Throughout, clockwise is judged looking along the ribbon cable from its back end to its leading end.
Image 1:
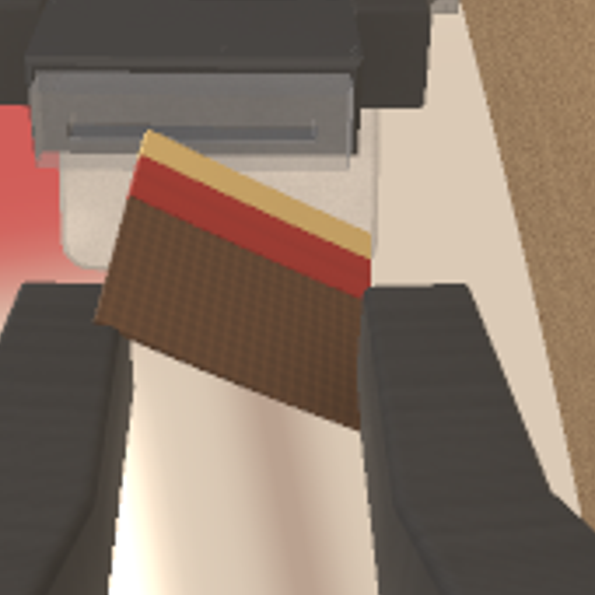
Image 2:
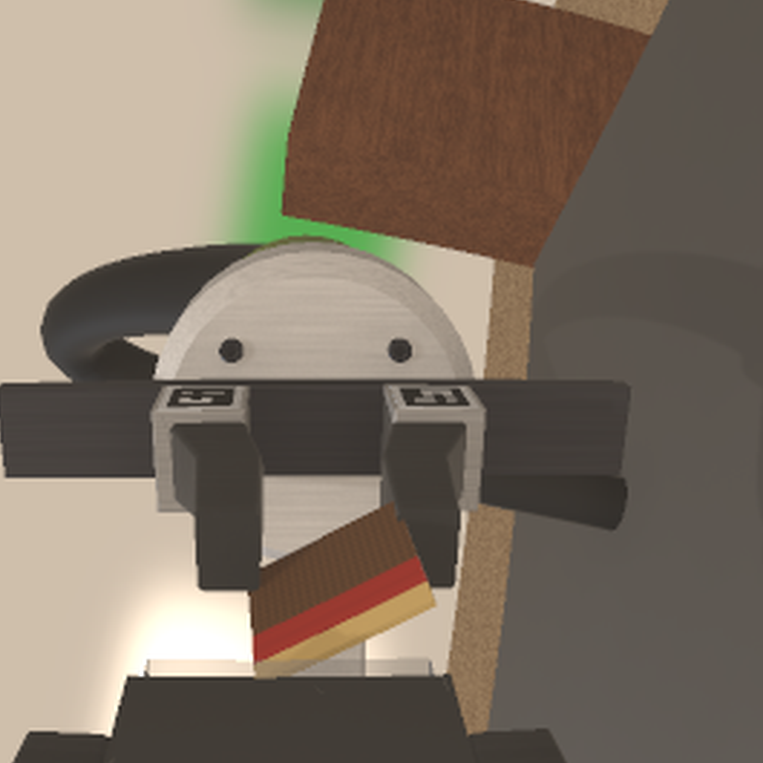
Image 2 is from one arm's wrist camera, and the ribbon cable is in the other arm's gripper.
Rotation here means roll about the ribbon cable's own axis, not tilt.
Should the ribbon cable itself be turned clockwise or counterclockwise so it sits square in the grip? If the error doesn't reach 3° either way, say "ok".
counterclockwise
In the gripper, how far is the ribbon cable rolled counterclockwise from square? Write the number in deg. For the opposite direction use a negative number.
-28
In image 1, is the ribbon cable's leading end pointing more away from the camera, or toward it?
away
